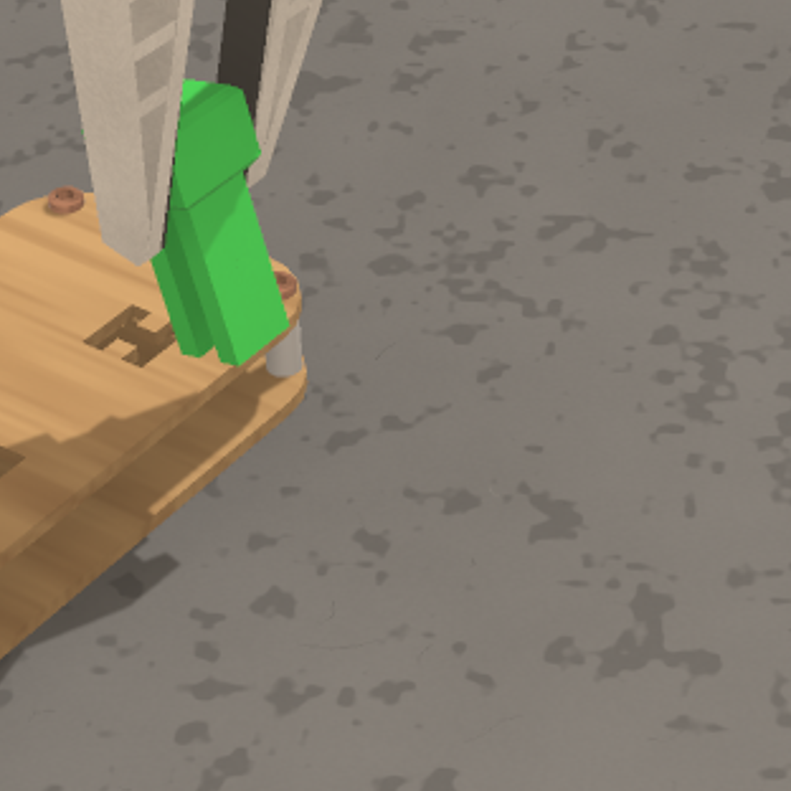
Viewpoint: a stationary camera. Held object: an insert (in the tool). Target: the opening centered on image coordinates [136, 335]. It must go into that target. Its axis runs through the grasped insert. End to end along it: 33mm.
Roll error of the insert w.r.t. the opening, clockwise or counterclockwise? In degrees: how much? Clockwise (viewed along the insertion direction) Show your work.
Across its lower end, its midline runs from x=210, y=360 to x=261, y=320
Matched to the opening, that would run from x=211, y=360 to x=260, y=320
So it's rolled about 2° clockwise
Answer: 2° clockwise

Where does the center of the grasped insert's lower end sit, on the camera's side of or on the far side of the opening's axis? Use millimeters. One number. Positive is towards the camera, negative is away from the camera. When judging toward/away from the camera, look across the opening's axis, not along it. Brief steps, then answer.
Lower end at x=235, y=340, opening at x=136, y=335
Gap along the axis ≈ 9.5 mm
Pushed straight in, it lands at x=241, y=399
Its miss has a component of 73.9 px towards the camera
Scale that way ≈ 4.62 px/mm
Offset = 73.9 / 4.62 = 16.0 mm
Answer: +16.0

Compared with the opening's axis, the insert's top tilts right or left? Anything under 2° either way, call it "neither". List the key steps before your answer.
Lower end at x=235, y=340
20 mm back along its center line: x=191, y=200
If it were straight, that would be at x=223, y=206
The difference has a component of 31.0 px left
At about 8.33 px/mm, that's 31.0 / 8.33 = 3.7 mm
Its top leans asin(3.7 / 20) = 11° that way, so its lower end points right
Answer: Left

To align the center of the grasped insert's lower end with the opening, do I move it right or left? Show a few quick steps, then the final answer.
Lower end at x=235, y=340, opening at x=136, y=335
Gap along the axis ≈ 9.5 mm
Pushed straight in, it lands at x=241, y=399
Its miss has a component of 97.3 px right
Scale that way ≈ 7.78 px/mm
Offset = 97.3 / 7.78 = 12.5 mm
Answer: Left

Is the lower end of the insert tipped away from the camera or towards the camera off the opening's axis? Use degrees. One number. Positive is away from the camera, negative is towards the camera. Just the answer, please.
-9

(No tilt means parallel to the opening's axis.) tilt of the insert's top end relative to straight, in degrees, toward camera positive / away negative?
-9°
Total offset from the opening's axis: 20.3 mm
